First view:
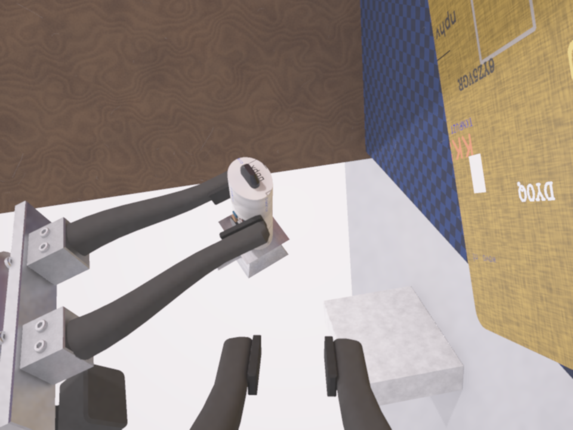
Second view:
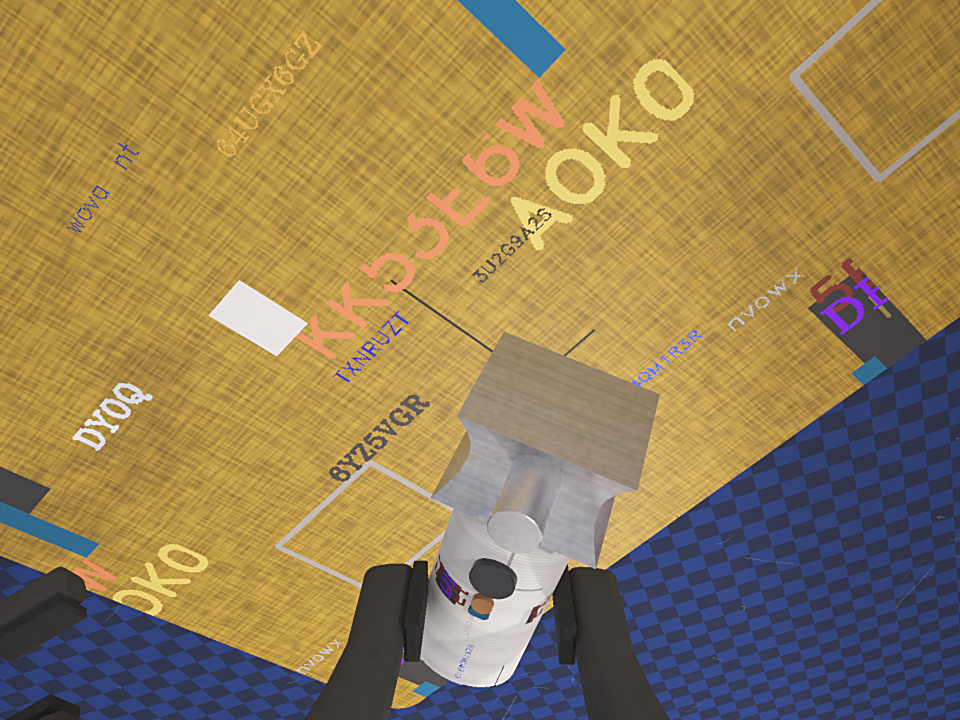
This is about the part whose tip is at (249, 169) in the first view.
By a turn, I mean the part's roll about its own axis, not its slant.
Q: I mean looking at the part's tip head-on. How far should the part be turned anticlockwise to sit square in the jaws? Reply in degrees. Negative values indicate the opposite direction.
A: -17
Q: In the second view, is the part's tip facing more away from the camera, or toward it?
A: away
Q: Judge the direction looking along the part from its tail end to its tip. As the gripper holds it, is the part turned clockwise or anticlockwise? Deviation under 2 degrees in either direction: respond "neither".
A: clockwise
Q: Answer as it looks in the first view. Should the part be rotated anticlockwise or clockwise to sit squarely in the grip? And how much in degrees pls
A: 17 degrees clockwise
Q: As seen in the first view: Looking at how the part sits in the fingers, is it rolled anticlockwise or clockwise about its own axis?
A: anticlockwise
